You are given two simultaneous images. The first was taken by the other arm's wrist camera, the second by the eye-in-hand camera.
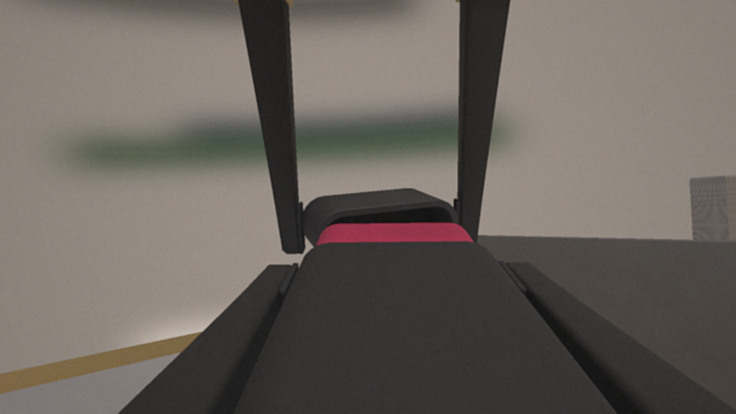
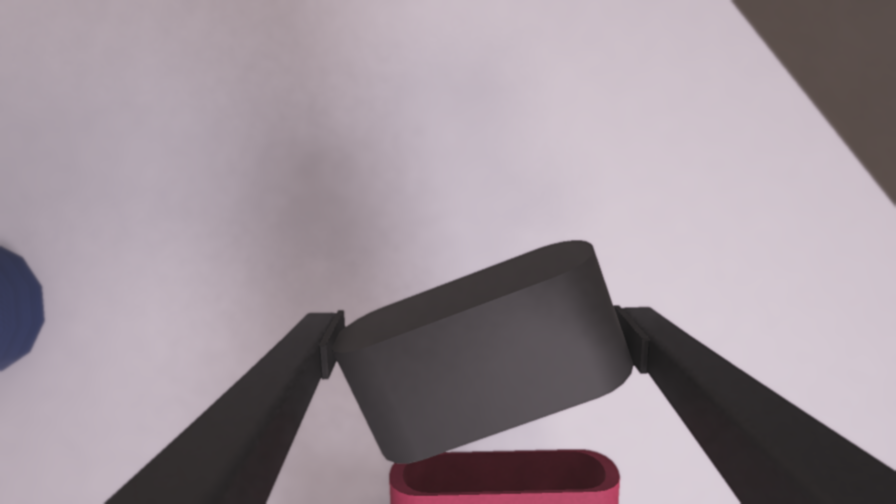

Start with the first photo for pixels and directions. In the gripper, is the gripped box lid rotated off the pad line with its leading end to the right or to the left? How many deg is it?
21° right
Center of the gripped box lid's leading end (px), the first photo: (391, 232)
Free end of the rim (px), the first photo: (393, 245)
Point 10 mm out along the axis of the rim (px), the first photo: (392, 235)
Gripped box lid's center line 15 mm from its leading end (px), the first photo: (375, 221)
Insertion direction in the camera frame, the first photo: [-0.01, 0.22, -0.97]
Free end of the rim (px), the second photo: (503, 471)
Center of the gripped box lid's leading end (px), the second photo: (503, 402)
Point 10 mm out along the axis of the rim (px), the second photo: (504, 424)
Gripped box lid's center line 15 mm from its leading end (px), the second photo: (475, 333)
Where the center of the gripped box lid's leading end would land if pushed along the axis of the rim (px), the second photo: (503, 470)
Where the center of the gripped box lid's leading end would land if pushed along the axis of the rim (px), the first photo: (393, 246)
